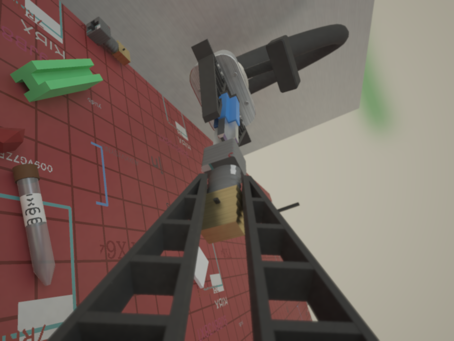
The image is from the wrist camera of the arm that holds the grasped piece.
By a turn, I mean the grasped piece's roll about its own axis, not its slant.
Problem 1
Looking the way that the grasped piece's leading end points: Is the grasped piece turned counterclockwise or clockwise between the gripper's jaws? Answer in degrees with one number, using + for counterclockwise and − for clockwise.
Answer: 26.1

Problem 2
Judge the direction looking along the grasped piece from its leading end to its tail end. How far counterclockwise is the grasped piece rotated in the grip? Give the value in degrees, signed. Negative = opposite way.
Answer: -26.1

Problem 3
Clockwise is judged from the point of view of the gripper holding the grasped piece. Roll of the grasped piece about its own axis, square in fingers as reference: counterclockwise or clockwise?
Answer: counterclockwise
